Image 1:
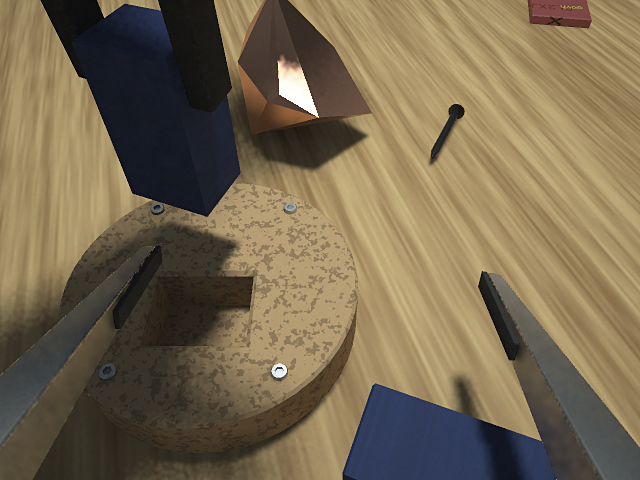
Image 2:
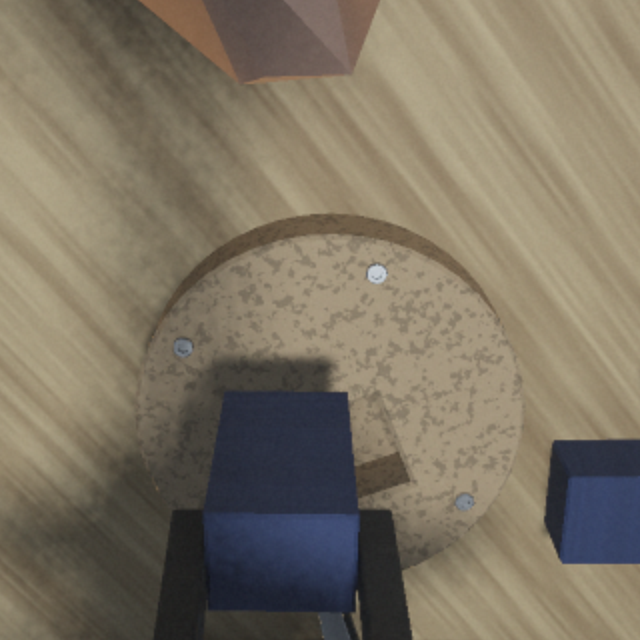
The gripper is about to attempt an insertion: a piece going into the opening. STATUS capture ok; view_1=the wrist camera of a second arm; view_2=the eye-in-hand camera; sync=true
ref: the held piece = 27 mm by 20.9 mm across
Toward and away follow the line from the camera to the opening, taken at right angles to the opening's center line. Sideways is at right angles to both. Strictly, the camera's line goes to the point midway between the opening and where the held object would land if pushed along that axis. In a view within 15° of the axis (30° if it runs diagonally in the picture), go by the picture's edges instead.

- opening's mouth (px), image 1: (198, 307)
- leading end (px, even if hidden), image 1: (188, 184)
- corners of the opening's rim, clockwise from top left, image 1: (157, 274), (253, 273), (245, 343), (138, 343)
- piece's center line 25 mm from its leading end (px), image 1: (169, 119)
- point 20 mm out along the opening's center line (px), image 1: (185, 269)
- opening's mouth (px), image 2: (333, 461)
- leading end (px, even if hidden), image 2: (286, 432)
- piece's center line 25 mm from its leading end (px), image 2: (283, 489)
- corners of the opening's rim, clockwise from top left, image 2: (255, 439), (376, 396), (411, 483), (294, 522)
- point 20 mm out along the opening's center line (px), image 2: (335, 501)
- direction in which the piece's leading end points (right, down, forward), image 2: [0.04, -0.43, 0.90]
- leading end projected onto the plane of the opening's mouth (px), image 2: (288, 378)
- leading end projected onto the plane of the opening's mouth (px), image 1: (205, 245)

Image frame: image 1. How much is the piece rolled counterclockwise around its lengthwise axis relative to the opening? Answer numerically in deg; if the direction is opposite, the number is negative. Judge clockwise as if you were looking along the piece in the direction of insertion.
-22

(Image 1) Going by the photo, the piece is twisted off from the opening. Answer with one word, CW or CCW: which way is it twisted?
CW

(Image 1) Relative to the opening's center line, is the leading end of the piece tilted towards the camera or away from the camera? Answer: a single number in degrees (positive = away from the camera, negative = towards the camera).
0

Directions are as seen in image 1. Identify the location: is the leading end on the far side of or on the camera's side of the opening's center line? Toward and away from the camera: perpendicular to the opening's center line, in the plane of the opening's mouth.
far side

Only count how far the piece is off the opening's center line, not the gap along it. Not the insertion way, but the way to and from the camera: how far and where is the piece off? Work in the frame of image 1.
25.2 mm too far from the camera

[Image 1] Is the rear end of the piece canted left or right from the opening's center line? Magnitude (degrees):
0°
